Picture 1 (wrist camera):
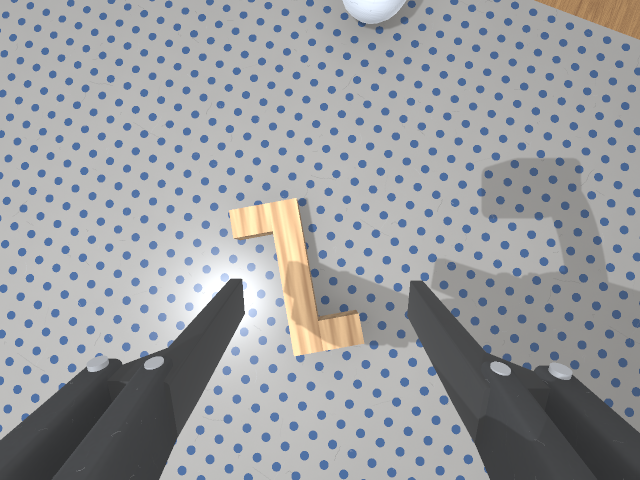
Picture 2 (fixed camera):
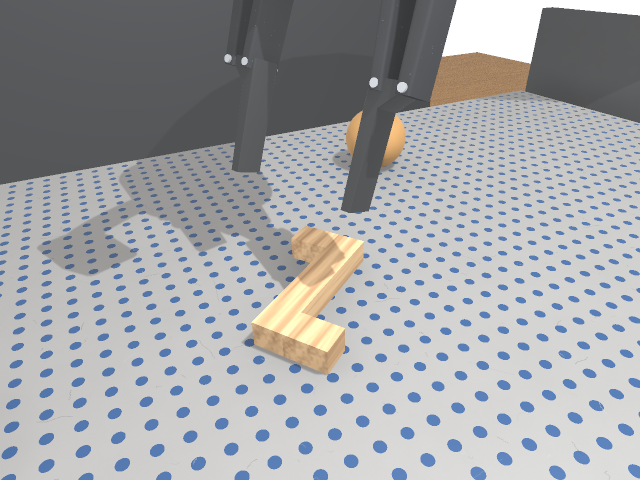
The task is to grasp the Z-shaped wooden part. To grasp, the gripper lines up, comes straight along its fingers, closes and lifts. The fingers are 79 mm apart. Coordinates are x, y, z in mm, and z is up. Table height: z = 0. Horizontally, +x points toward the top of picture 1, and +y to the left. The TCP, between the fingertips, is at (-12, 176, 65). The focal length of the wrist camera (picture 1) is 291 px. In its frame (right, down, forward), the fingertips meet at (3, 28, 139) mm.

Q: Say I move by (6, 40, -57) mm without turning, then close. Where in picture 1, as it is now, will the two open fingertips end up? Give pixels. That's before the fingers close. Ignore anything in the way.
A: (209, 278) and (324, 279)

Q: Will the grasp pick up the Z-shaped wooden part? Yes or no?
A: Yes

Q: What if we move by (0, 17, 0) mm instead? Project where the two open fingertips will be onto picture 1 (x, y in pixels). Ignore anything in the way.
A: (208, 296) and (372, 298)

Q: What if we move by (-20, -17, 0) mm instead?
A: (278, 338) and (446, 341)

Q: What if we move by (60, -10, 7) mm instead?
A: (263, 170) and (432, 170)

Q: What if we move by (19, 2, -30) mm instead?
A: (256, 259) and (390, 260)
